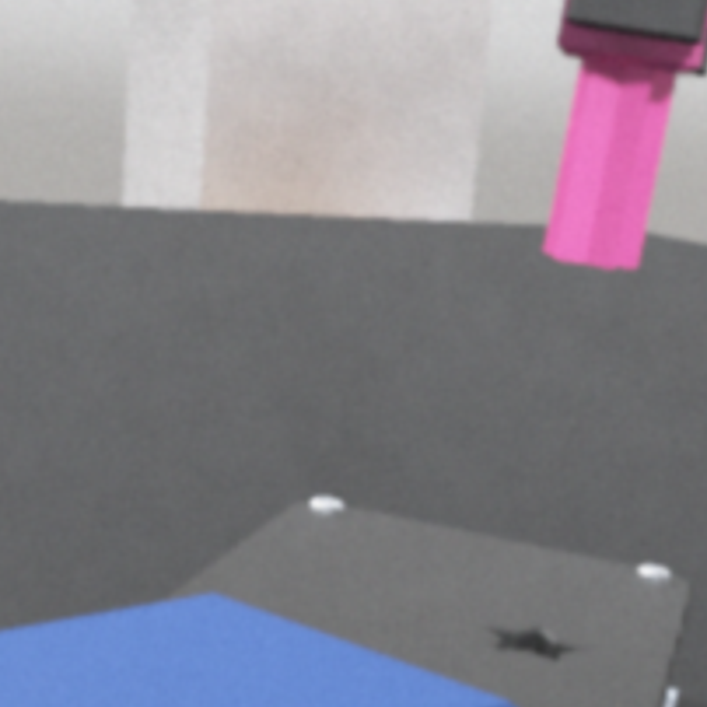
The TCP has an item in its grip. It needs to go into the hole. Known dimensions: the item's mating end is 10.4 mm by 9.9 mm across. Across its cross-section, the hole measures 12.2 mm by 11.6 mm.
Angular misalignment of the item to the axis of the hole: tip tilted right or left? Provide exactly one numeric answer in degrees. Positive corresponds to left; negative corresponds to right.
0.1
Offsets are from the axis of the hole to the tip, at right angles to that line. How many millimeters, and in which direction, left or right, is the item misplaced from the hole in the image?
2 mm, left
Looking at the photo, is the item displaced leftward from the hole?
Yes
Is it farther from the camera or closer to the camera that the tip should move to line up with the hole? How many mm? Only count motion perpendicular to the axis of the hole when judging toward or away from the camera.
Farther, 2 mm
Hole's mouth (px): [533, 642]
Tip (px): [588, 261]
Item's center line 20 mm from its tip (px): [626, 69]
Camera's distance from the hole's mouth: 22.4 cm
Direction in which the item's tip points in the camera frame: [-0.14, 0.93, 0.35]
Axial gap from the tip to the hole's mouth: 45 mm
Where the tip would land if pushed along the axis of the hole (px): [512, 643]
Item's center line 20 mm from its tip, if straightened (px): [626, 69]
